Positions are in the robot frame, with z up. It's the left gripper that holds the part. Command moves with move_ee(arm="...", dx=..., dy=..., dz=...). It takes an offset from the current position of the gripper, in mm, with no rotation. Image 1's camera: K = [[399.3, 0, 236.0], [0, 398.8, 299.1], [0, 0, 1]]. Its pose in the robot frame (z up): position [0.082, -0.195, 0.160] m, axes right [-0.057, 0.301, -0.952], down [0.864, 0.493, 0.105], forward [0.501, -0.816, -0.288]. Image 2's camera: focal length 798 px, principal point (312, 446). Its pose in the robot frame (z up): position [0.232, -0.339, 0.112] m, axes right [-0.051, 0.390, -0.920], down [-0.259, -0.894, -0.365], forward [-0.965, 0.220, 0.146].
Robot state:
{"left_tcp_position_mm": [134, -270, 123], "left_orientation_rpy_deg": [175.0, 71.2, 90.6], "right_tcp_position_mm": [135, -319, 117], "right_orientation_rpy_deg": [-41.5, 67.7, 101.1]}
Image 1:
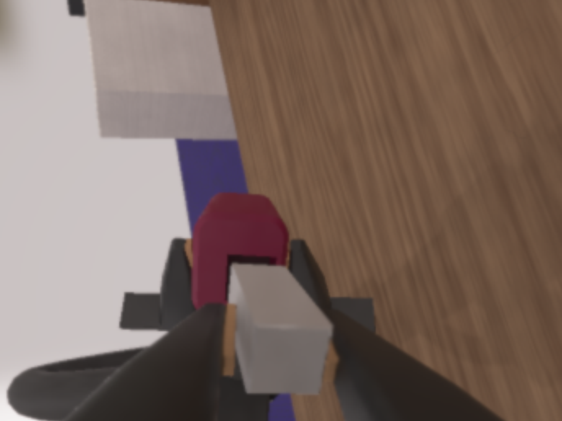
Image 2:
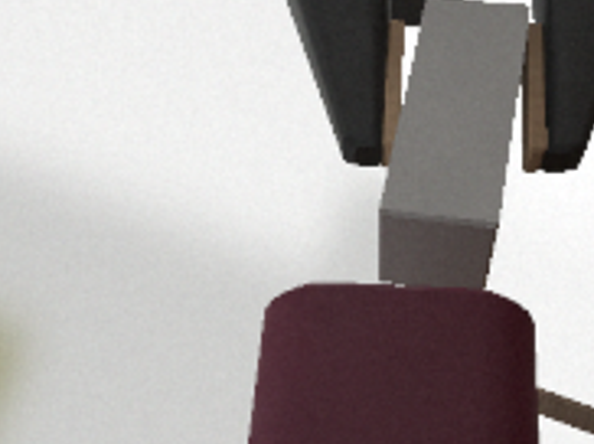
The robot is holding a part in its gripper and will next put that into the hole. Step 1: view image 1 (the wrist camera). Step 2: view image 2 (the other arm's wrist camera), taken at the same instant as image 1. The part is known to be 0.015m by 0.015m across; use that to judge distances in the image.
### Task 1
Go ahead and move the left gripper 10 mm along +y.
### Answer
move_ee(arm="left", dx=0, dy=10, dz=0)

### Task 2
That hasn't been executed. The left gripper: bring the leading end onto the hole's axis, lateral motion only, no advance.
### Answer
move_ee(arm="left", dx=2, dy=0, dz=1)
